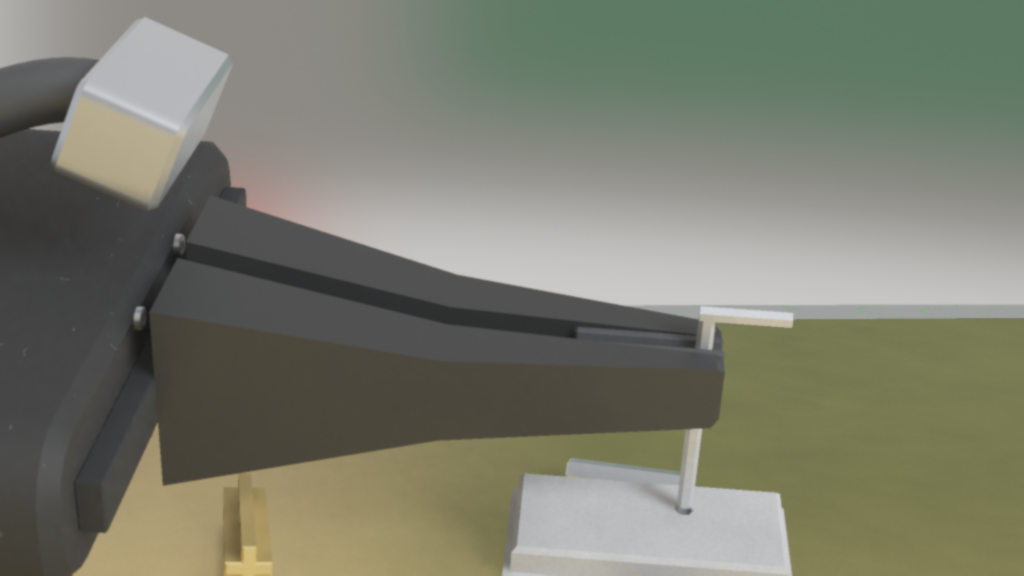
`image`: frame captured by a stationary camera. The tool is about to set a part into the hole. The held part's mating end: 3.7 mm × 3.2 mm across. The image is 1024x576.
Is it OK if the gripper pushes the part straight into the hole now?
Yes. It's lined up and straight, so slide it straight in.
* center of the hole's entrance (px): (683, 509)
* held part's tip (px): (684, 504)
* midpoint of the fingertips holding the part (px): (720, 375)
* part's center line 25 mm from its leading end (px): (695, 418)
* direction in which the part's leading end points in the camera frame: [-0.04, 0.87, 0.50]
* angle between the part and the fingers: 90.0 degrees
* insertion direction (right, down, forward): [-0.04, 0.87, 0.49]
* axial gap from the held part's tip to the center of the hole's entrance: 1.2 mm
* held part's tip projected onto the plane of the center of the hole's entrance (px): (683, 509)
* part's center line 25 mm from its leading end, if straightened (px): (695, 417)
